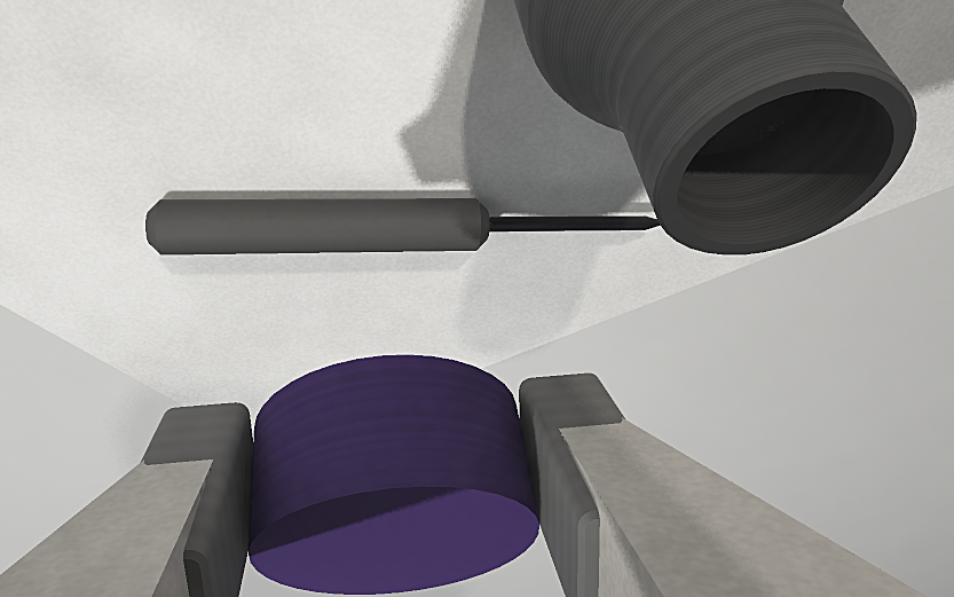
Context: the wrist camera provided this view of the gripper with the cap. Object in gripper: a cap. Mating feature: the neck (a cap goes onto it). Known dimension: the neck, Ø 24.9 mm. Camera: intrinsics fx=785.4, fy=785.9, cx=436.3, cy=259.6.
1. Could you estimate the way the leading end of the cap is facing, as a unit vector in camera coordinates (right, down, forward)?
[-0.11, -0.77, 0.63]
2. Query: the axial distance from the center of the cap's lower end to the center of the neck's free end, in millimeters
6.8
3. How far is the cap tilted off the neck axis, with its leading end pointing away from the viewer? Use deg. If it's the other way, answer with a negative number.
-0.8
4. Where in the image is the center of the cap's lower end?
[387, 424]
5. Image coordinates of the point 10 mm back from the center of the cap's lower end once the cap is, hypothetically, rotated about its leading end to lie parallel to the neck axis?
[393, 507]
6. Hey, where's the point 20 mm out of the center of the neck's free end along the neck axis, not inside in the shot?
[879, 346]
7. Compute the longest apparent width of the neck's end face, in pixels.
271
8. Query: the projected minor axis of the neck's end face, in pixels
155
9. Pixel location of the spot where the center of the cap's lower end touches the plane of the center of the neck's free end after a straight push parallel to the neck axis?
[384, 374]
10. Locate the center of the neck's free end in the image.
[782, 174]
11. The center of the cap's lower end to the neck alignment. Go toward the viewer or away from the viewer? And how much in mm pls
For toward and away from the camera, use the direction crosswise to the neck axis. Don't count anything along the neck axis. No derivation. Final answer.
17.5 mm toward
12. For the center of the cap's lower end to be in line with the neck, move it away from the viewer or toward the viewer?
toward
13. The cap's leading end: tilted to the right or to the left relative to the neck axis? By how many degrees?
0.1° right
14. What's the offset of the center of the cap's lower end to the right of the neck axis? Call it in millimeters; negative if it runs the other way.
-46.5
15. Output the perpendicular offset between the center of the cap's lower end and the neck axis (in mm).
49.7
